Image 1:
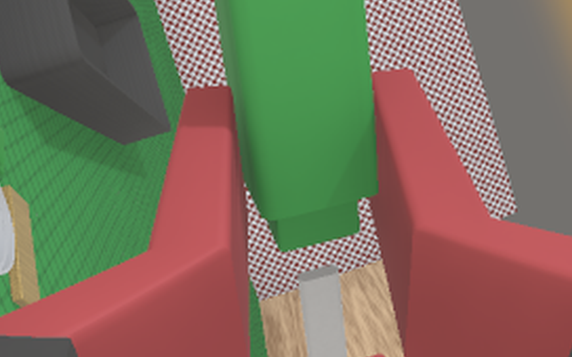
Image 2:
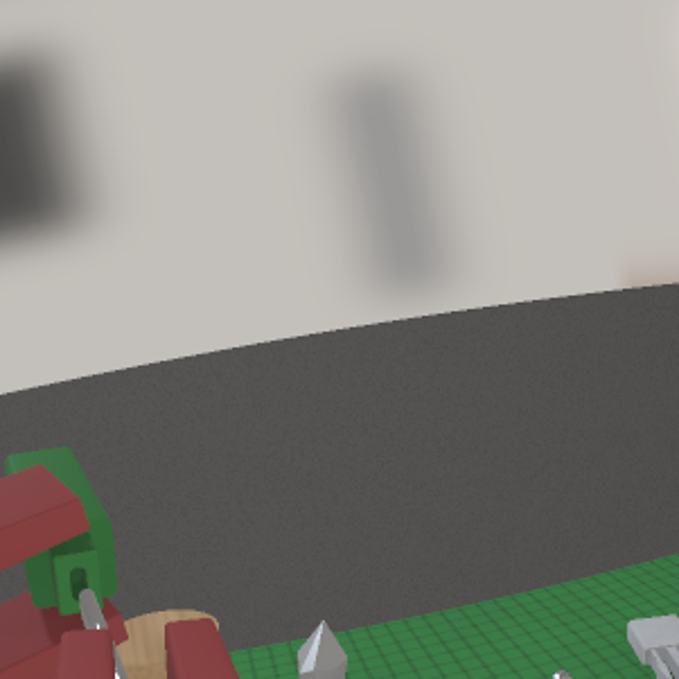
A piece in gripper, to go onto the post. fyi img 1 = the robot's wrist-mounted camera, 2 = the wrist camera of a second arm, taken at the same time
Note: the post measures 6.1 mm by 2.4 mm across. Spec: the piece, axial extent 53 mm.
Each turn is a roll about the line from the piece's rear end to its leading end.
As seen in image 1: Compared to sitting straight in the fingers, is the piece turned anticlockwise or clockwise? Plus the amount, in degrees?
Anticlockwise, 13°

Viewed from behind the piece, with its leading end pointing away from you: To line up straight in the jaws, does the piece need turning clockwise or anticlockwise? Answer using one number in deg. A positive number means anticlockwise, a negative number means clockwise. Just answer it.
-13
